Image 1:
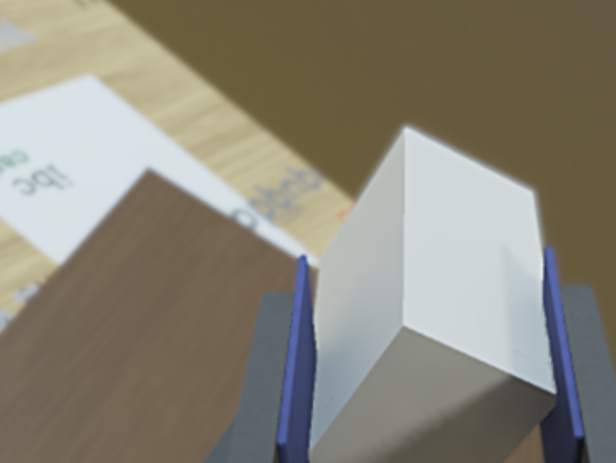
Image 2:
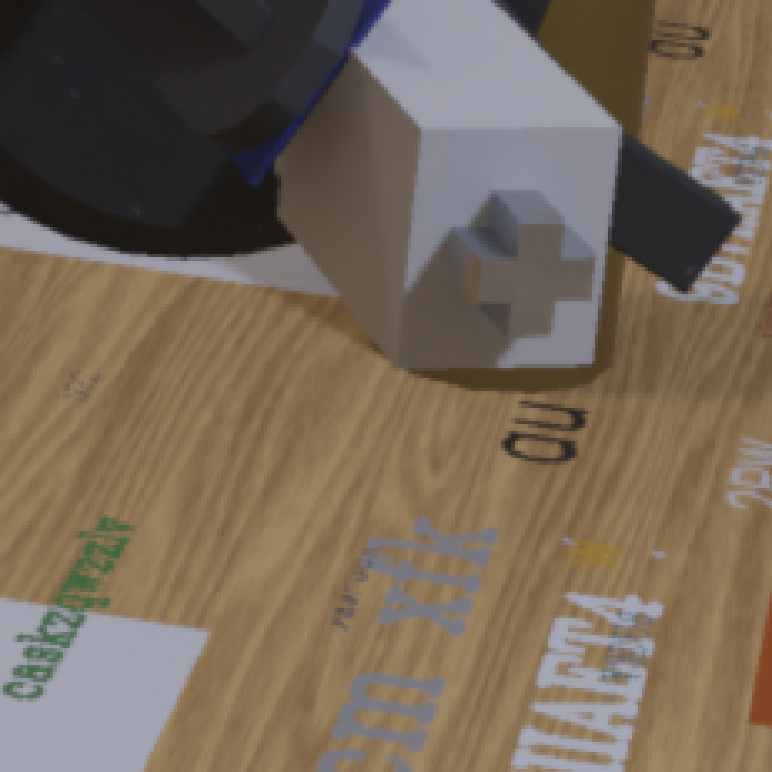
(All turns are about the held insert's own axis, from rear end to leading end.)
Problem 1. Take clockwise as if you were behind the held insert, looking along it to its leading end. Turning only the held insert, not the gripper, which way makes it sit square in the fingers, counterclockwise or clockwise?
counterclockwise

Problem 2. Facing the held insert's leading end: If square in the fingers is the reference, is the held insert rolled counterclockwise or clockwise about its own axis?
counterclockwise
